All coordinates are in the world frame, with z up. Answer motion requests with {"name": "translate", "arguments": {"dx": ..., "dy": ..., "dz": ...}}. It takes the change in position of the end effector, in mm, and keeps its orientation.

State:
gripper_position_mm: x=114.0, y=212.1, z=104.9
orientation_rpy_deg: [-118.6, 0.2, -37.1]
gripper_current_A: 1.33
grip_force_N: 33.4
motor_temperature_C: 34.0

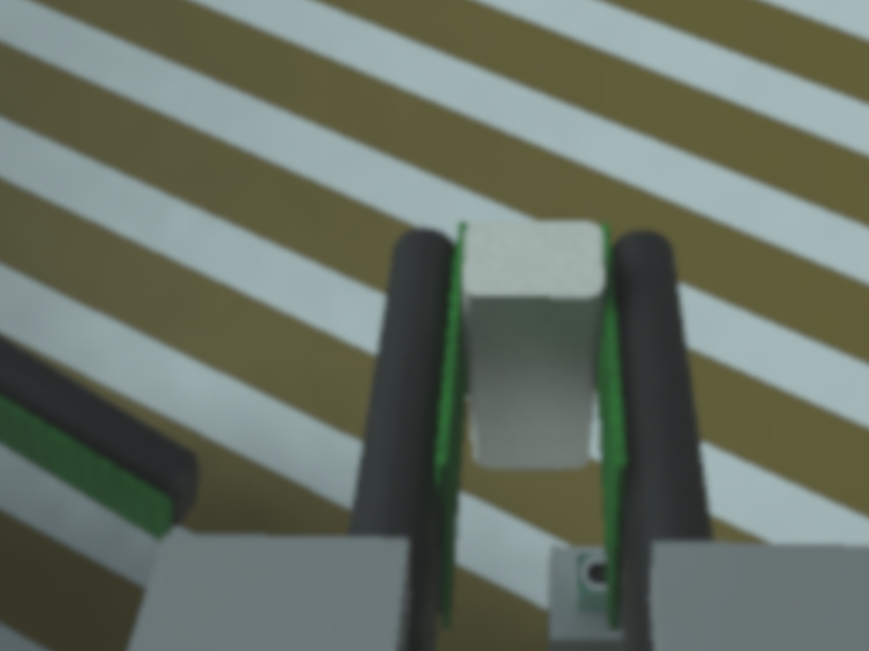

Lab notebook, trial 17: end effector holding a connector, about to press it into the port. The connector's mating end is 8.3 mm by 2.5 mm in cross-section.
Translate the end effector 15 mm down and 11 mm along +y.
{"name": "translate", "arguments": {"dx": 0.0, "dy": 11.0, "dz": -15.0}}

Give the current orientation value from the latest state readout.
[-118.6, 0.2, -37.1]
